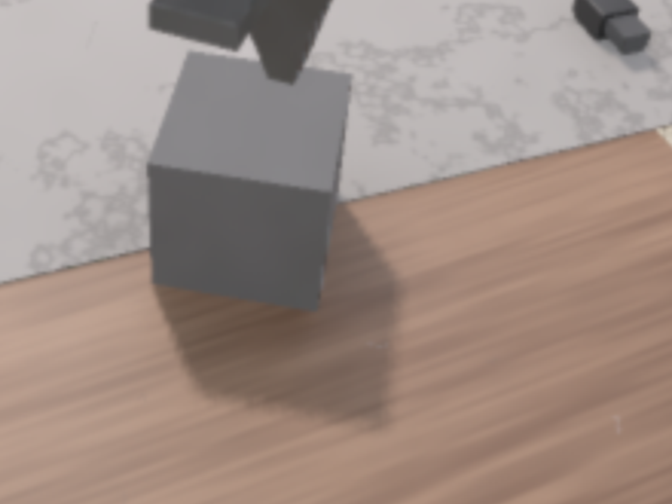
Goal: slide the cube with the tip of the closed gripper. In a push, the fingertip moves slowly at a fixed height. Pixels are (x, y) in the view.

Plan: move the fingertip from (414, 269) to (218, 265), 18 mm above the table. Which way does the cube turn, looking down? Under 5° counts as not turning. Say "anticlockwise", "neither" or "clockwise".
clockwise
